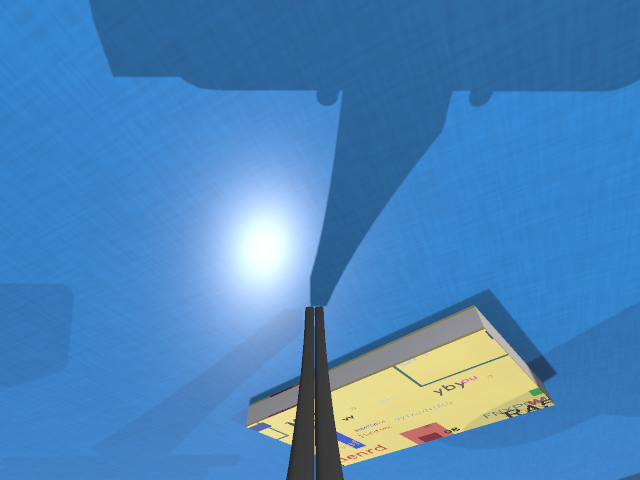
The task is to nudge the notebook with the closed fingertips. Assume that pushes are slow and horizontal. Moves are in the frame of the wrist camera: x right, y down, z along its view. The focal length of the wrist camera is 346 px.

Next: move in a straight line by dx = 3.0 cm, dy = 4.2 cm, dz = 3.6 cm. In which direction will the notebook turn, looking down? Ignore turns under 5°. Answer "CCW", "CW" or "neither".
neither
